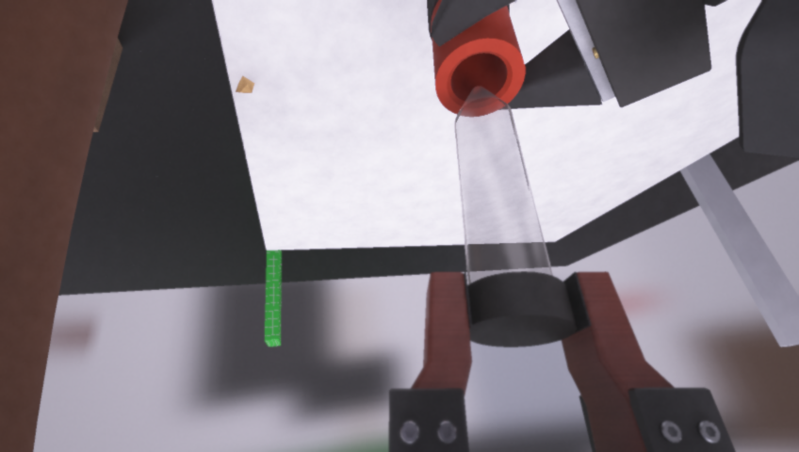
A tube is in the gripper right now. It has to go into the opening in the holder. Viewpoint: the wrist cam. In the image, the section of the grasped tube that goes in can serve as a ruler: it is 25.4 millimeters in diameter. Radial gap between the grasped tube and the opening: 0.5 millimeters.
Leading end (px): [478, 91]
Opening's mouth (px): [479, 82]
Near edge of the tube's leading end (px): [477, 86]
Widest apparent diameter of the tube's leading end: 14 px
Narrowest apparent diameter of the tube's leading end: 11 px
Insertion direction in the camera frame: [0.01, -0.86, 0.52]
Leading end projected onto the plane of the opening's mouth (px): [477, 90]
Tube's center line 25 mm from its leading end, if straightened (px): [484, 128]
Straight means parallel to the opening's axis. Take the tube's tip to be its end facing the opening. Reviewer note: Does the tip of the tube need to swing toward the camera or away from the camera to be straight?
The tip needs to swing 4° toward the camera.
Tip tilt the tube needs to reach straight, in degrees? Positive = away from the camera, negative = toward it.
-4°
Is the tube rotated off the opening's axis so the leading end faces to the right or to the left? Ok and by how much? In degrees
0 degrees
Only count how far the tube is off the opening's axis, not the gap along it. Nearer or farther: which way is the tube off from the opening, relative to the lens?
Farther
